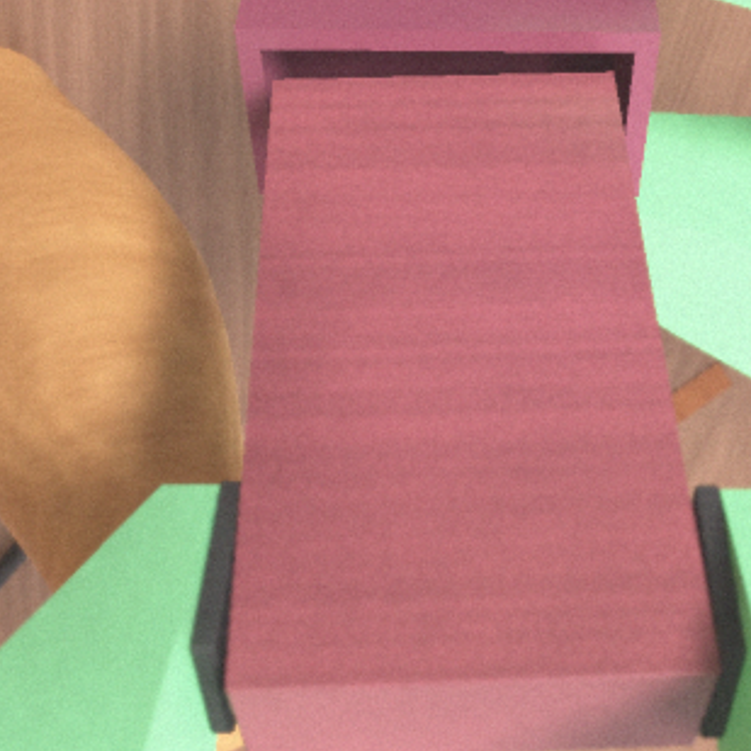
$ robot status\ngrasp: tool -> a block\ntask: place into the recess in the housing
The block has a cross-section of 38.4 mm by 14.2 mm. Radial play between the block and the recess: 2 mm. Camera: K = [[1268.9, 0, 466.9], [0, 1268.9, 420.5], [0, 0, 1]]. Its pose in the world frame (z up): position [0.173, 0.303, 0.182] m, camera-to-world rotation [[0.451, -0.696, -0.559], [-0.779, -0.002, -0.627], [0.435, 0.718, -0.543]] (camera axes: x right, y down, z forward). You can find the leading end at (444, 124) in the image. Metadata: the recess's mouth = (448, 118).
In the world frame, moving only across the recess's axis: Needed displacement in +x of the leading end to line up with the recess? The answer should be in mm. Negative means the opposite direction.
0.0
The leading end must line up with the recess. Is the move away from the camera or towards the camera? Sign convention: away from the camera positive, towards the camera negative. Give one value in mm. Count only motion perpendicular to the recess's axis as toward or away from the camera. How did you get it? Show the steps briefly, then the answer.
Leading end at (444, 124), recess at (448, 118)
Gap along the axis ≈ 1.5 mm
Pushed straight in, it lands at (444, 116)
Its miss has a component of 1.2 px towards the camera
Scale that way ≈ 7.05 px/mm
Offset = 1.2 / 7.05 = 0.2 mm
=> 0.2
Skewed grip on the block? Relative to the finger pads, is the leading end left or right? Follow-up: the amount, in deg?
3° left
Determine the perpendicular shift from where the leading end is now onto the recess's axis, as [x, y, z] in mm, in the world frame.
[0.0, -0.4, 0.2]
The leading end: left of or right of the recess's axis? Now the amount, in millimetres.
0.4 mm left
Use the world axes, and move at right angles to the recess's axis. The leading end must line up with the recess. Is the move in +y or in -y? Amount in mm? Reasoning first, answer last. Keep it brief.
Move right ≈ 0.4 mm, along [0.41, -0.79, 0.44]
Move away from the camera ≈ 0.2 mm, along [-0.89, -0.45, 0.04]
y: 0.4 × -0.79 + 0.2 × -0.45 = -0.4 mm
=> 0.4 mm -y
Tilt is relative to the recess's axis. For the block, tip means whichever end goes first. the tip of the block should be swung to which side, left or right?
right
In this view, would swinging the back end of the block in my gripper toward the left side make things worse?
No
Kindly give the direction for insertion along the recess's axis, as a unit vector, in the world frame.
[0.17, -0.41, -0.89]
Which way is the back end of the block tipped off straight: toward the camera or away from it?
The back end is tipped away from the camera.
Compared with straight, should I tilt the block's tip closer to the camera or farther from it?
Farther from the camera.
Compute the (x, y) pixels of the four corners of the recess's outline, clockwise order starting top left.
(260, 49), (635, 52), (619, 180), (277, 177)
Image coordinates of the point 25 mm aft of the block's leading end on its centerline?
(452, 279)
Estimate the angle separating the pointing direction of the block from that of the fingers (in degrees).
8
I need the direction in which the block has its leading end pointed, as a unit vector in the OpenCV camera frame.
[-0.04, -0.79, 0.61]
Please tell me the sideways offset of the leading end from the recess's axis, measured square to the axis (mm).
0.5
